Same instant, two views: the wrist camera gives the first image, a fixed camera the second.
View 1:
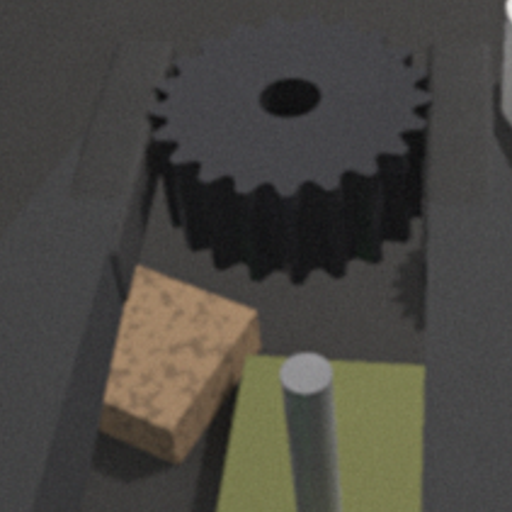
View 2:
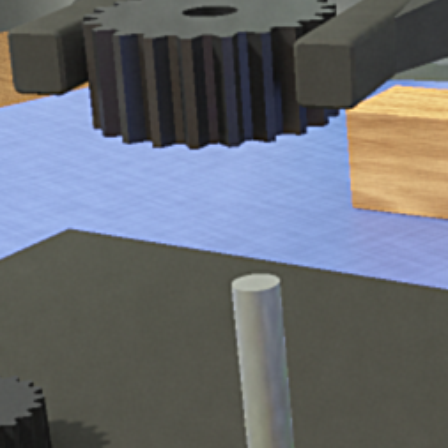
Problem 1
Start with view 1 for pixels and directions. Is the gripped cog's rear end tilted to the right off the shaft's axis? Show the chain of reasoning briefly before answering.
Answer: Leading end at [299, 185]
10 mm back along its center line: [292, 120]
If it were straight, that would be at [294, 120]
The difference has a component of 2.5 px to the left
At about 8.82 px/mm, that's 2.5 / 8.82 = 0.3 mm
Its rear end leans asin(0.3 / 10) = 2° that way, so its leading end points to the right
Final answer: no
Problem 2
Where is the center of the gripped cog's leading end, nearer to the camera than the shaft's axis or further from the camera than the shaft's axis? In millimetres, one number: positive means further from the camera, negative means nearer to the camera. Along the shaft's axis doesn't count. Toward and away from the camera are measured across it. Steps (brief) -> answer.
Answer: View 1: leading end at [299, 185], shaft at [306, 373]
View 2: leading end at [217, 114], shaft at [255, 282]
Let g be the gap along the axis, d the offset away from view 1's camera, and s the offset to the right in view 1
s ≈ 1.0 mm
In view 1 it looks 22.0 mm out along the axis: 0.63 g + 0.78 d = 22.0
In view 2 it looks 22.0 mm out along the axis: 0.94 g - 0.34 d + 0.09 s = 22.0
Solving: g = 25.9 mm, d = 7.3 mm
Final answer: 7.3
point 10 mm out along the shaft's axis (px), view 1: [301, 322]
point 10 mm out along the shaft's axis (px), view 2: [249, 214]
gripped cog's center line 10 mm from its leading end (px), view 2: [211, 37]
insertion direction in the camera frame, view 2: [0.06, 0.94, 0.35]
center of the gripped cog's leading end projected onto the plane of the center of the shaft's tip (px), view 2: [235, 302]
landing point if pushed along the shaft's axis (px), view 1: [310, 329]
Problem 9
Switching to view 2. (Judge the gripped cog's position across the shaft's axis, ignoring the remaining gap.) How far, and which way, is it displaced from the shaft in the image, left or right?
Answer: 2.9 mm left
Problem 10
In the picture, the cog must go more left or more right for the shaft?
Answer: More right
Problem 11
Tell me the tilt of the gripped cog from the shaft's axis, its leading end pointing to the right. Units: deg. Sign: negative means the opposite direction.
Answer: -2
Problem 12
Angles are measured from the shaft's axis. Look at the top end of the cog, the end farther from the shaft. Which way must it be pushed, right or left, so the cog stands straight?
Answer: Left
